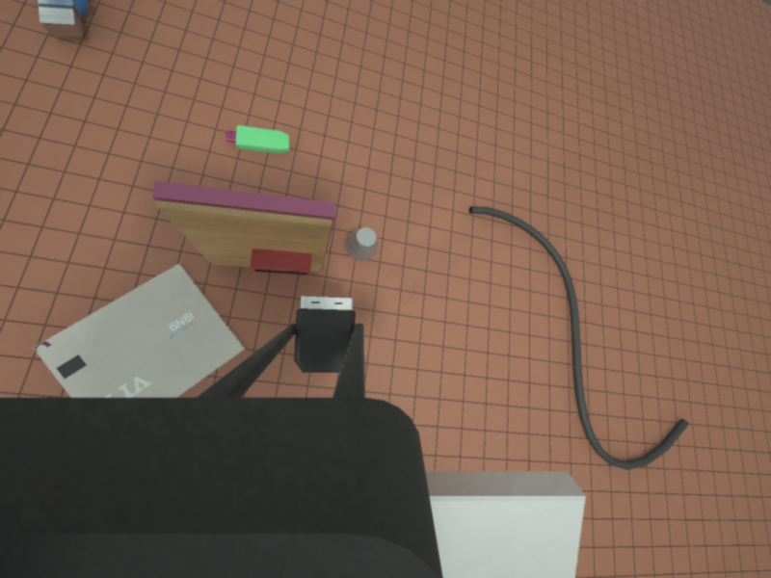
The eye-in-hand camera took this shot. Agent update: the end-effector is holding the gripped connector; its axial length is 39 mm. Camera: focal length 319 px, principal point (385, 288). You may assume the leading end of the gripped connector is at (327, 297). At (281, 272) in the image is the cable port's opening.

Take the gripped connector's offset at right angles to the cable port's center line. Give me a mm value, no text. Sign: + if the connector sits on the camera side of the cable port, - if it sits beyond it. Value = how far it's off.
10
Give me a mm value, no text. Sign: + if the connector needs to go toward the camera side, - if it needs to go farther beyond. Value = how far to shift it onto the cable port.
-10
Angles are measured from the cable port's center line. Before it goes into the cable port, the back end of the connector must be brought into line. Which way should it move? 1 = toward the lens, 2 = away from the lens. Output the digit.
1
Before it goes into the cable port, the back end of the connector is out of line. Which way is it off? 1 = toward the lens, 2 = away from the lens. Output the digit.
2
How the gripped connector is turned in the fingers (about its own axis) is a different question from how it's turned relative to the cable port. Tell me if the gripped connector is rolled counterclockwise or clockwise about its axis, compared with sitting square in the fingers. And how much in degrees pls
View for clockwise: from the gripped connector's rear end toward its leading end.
clockwise, 13 degrees
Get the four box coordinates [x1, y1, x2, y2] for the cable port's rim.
[254, 269, 307, 274]
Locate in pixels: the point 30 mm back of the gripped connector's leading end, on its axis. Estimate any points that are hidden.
(324, 355)
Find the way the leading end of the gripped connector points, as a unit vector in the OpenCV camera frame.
[0.02, -0.99, 0.14]
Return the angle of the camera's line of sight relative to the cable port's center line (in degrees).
76 degrees
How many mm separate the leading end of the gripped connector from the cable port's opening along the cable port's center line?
15 mm
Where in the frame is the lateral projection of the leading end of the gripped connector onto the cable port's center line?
(279, 298)
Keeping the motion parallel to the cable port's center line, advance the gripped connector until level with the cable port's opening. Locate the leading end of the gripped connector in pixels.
(328, 270)
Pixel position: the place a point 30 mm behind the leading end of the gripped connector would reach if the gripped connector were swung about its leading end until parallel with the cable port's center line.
(324, 355)
